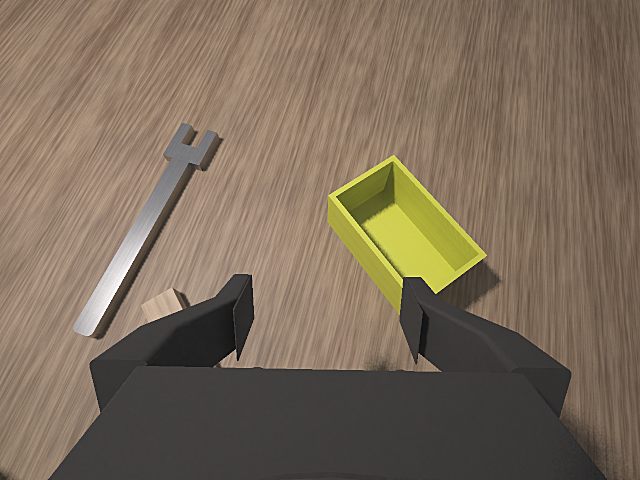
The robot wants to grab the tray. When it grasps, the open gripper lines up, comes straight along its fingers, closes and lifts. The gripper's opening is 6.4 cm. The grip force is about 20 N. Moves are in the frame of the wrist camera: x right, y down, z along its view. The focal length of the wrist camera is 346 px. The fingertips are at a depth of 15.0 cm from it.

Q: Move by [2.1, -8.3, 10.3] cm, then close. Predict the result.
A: The fingers miss it, and close on air.
